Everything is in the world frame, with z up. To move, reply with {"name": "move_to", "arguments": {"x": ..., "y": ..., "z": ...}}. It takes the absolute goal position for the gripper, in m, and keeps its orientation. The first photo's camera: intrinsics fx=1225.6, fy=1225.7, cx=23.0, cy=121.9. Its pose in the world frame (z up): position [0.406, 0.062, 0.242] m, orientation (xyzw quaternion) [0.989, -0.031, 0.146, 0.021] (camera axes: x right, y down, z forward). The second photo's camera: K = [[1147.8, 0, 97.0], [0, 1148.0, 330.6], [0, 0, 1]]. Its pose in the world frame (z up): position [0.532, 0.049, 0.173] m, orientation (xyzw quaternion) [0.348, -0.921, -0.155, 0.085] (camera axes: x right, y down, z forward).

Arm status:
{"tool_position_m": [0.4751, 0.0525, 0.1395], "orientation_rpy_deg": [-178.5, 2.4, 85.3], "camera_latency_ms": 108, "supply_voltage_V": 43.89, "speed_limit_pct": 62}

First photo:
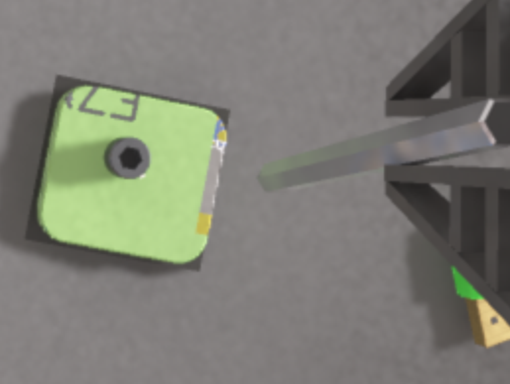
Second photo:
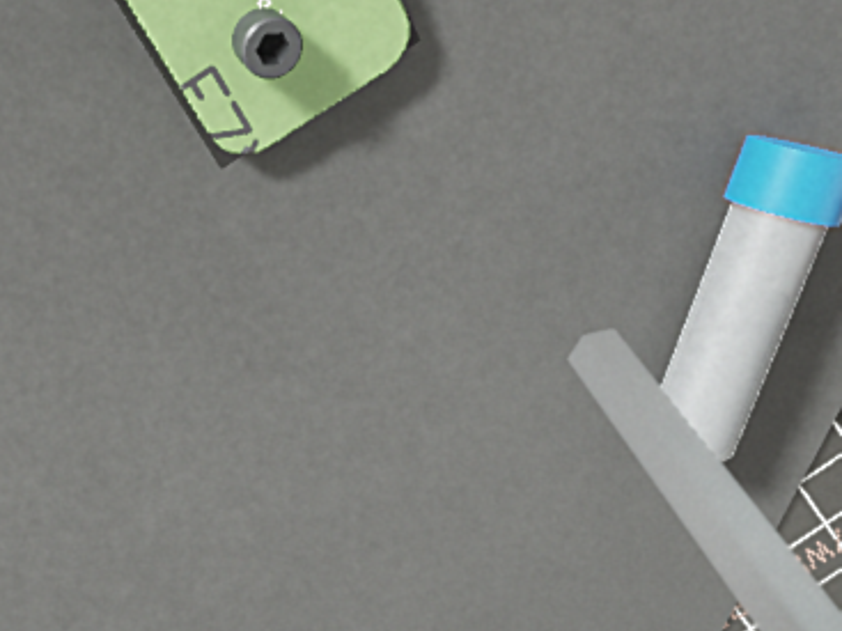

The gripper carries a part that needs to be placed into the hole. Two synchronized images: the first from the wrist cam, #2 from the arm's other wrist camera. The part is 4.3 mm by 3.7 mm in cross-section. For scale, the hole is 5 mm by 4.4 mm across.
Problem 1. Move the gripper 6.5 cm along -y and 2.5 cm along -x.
{"name": "move_to", "arguments": {"x": 0.4501, "y": -0.0125, "z": 0.1395}}
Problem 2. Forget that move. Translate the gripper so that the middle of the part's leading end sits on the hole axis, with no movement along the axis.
{"name": "move_to", "arguments": {"x": 0.4751, "y": 0.0525, "z": 0.1395}}
